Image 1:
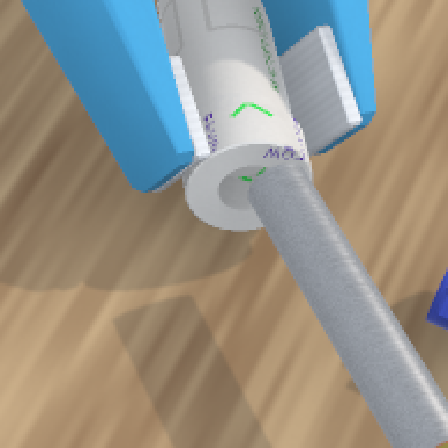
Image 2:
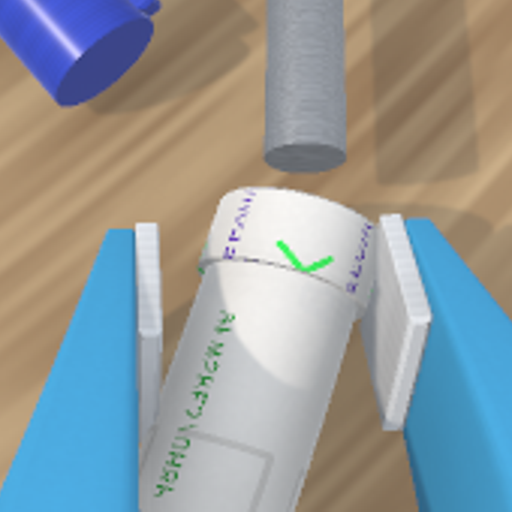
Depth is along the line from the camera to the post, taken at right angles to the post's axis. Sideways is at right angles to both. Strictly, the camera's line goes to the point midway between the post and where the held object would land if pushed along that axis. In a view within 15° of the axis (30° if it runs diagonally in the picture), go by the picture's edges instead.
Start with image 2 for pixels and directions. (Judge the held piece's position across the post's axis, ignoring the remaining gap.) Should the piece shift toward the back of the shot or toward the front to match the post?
Toward the front
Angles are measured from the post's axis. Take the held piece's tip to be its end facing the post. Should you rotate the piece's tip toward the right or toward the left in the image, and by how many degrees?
Toward the left, 15°
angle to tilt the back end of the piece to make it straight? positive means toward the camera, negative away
-2°
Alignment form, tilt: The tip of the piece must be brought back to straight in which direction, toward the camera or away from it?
The tip must be brought back 2° toward the camera.
